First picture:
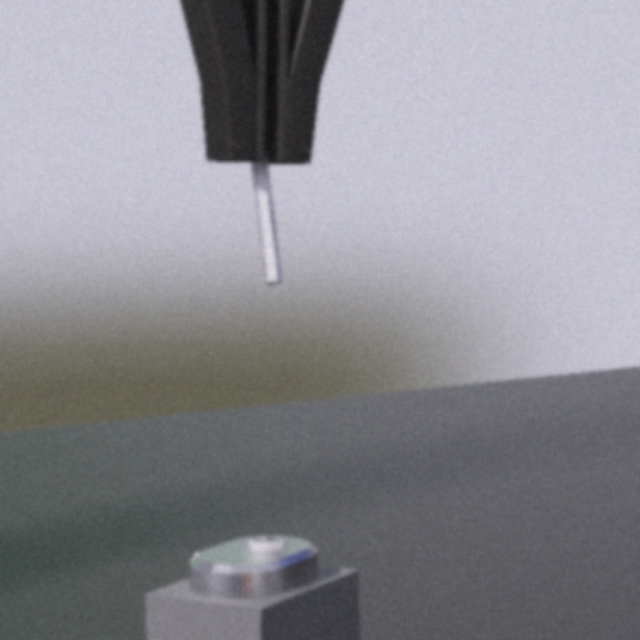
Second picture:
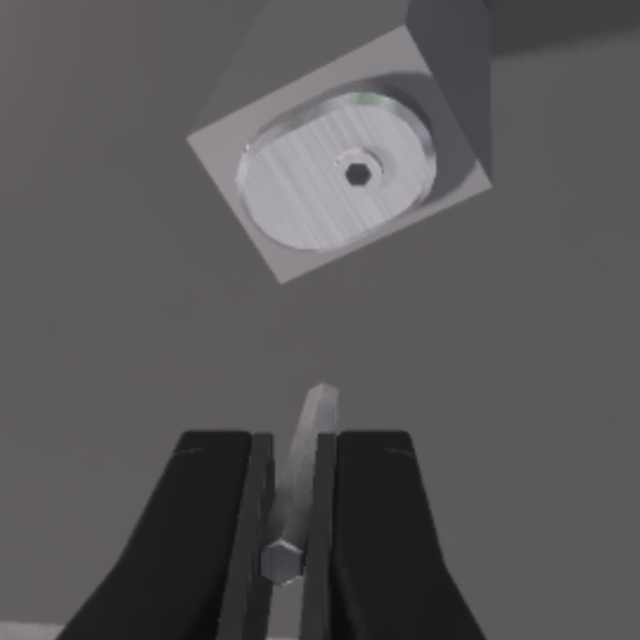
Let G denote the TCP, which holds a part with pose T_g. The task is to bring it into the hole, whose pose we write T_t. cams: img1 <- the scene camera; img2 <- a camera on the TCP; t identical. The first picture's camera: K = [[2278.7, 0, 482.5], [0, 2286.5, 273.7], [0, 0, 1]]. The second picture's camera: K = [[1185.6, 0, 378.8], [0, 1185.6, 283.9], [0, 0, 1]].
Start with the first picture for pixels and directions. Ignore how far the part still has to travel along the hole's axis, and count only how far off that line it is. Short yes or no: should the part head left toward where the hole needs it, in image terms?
Yes
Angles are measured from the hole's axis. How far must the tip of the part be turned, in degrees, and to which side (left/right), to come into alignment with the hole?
6 degrees, left
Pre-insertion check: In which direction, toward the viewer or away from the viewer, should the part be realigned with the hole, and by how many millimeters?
Away from the viewer, 1.5 mm
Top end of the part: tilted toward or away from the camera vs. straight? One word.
away
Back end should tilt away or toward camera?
toward
